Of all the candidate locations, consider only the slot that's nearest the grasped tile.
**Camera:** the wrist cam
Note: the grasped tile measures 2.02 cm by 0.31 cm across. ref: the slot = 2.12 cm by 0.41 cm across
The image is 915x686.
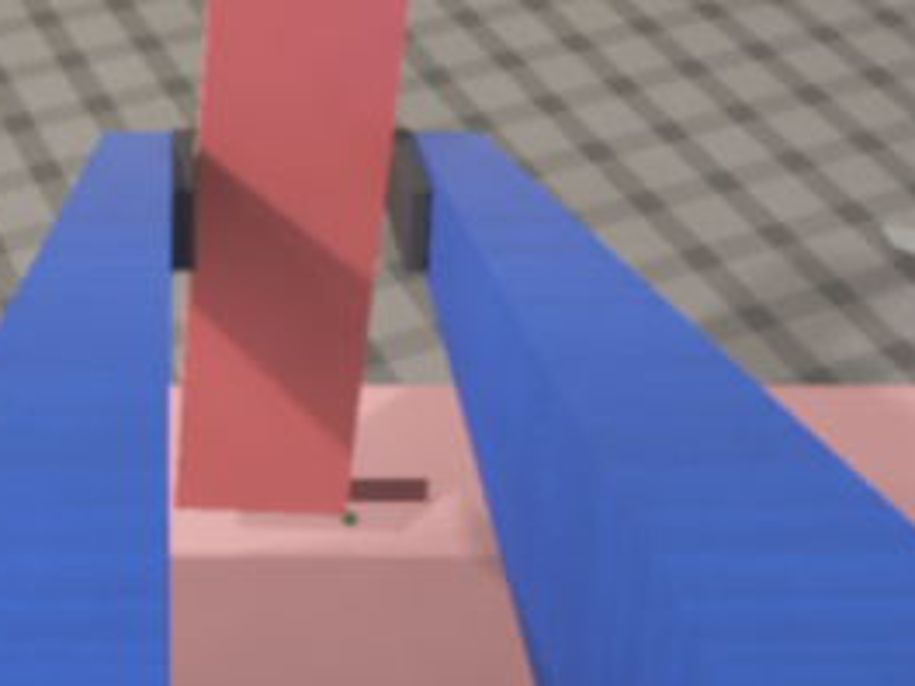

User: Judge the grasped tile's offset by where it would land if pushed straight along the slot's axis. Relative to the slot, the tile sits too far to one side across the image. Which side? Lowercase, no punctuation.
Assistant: left
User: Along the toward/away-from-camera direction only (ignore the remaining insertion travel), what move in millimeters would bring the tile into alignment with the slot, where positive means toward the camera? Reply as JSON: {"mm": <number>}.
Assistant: {"mm": -11.8}
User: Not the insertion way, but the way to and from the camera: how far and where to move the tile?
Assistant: 11.8 mm farther from the camera
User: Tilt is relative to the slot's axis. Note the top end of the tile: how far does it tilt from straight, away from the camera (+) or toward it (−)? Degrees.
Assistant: 11°
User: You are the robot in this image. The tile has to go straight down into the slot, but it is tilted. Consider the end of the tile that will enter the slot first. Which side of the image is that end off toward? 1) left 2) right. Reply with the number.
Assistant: 1
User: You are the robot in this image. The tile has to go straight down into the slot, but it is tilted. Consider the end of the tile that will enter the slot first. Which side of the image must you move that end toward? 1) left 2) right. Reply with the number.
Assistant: 2
